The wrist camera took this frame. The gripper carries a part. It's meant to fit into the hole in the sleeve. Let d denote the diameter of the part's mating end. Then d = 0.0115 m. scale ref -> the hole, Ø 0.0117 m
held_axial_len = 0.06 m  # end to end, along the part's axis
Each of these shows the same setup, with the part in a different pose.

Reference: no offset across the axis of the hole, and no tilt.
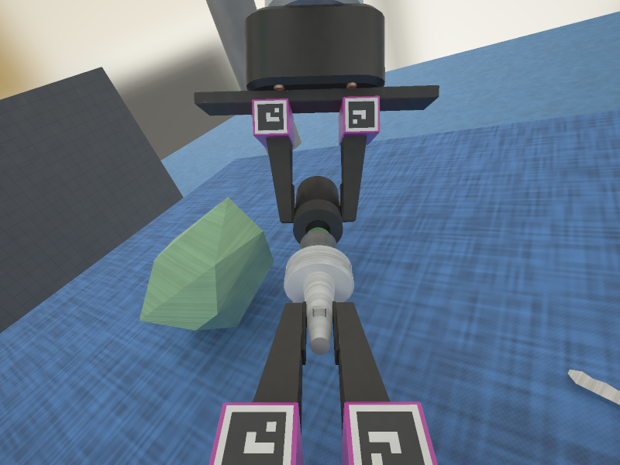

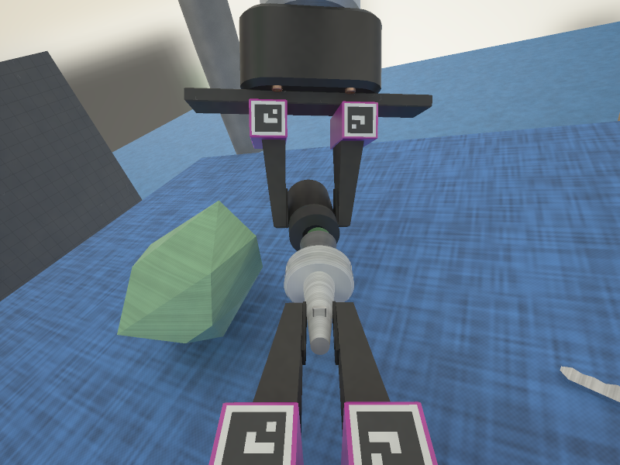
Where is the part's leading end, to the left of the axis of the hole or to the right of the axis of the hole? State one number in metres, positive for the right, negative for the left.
0.0015
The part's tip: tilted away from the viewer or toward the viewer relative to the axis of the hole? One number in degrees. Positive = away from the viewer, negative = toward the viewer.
1
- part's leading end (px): (318, 236)
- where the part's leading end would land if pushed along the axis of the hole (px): (317, 235)

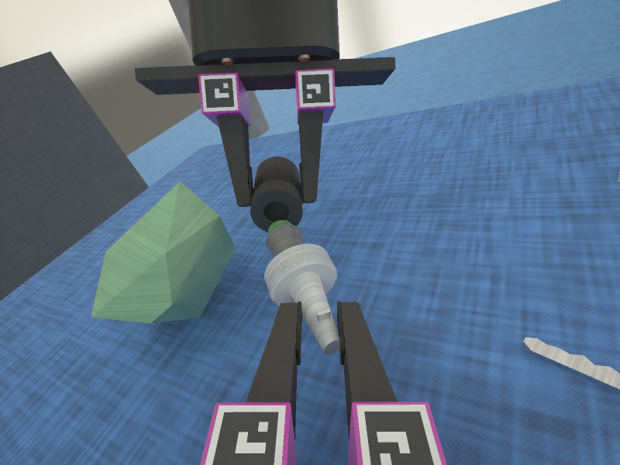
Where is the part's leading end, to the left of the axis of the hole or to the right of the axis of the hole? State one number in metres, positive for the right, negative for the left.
0.0016
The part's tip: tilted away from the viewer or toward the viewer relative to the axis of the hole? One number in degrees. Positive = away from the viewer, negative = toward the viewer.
-6
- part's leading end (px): (279, 229)
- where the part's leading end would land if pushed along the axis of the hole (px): (280, 219)

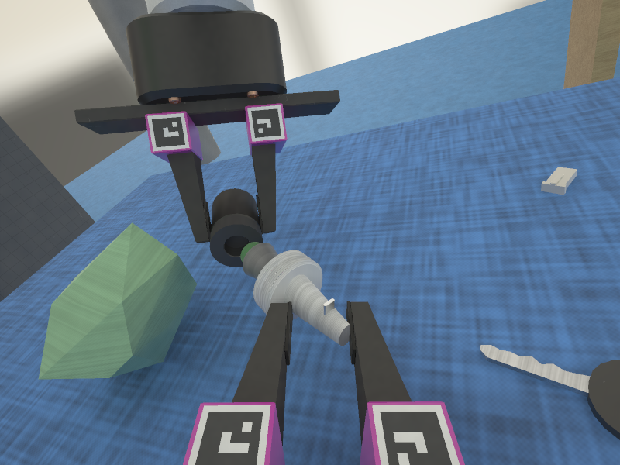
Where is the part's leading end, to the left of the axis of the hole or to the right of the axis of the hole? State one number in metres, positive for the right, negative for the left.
0.0062
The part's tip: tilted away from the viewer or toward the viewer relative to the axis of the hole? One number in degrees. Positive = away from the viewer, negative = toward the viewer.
3
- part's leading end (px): (251, 252)
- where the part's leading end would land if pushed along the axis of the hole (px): (250, 244)
